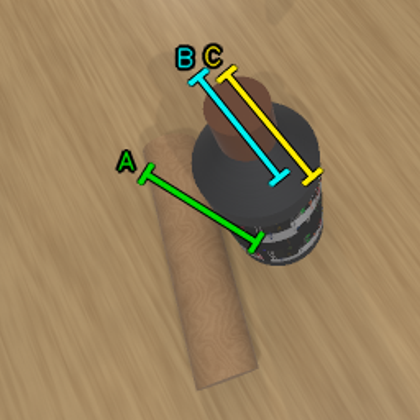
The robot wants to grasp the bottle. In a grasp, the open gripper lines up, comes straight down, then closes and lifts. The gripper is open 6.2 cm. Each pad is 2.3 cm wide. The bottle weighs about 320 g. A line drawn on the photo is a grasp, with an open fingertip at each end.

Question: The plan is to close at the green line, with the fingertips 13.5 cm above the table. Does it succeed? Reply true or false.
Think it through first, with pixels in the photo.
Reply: Open fingertips: (146, 173) and (256, 242)
Way in: clear.
Between the pads: nothing. They close 0.8 cm to the side of it.
Answer: false
